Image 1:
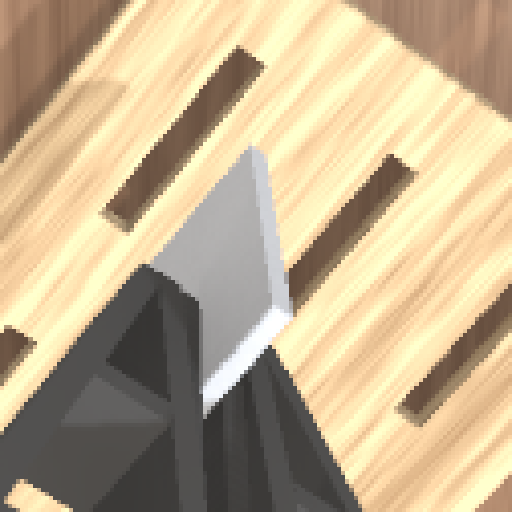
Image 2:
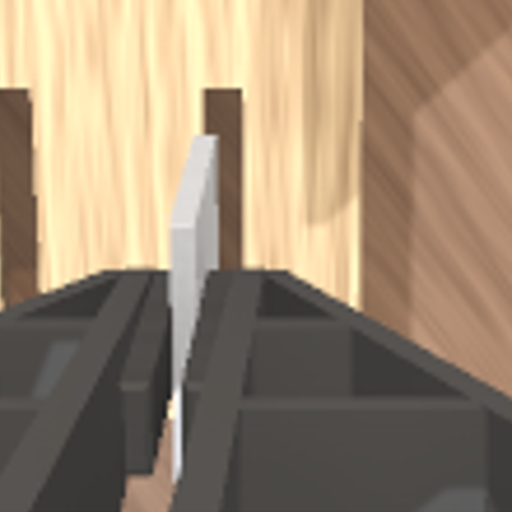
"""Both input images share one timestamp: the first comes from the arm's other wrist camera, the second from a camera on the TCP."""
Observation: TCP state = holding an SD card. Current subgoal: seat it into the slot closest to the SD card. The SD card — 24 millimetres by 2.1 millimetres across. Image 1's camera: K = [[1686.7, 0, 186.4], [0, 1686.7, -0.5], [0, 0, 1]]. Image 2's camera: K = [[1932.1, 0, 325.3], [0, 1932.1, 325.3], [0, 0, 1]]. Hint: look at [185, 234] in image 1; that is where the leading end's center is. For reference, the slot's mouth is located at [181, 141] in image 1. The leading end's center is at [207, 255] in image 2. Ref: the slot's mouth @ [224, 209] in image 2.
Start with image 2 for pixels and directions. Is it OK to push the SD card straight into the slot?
Yes. It's lined up and straight, so push it straight in.

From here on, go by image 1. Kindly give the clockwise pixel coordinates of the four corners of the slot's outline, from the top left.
[237, 44], [267, 66], [127, 235], [97, 214]

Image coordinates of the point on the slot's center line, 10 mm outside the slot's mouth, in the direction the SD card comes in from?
[183, 180]

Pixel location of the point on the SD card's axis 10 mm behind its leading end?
[188, 283]

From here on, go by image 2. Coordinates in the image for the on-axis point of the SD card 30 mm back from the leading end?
[187, 358]

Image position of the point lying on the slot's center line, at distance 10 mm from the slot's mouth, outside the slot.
[219, 235]

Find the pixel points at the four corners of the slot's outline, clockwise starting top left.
[201, 88], [243, 88], [246, 325], [206, 325]

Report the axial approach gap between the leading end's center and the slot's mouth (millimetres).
20 mm

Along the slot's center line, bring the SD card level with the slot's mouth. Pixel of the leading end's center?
[218, 201]

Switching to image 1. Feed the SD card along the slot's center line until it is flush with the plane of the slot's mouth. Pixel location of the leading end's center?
[180, 150]

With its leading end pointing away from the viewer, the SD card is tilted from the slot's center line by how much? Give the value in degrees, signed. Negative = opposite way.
0

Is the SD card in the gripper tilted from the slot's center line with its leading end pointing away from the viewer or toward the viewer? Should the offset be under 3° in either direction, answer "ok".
ok

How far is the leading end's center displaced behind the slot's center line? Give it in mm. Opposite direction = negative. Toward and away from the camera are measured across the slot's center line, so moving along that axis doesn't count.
1

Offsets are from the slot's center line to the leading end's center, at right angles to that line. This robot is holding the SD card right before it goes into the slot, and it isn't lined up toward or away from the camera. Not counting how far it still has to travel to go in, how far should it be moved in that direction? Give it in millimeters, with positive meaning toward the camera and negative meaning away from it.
+1 mm
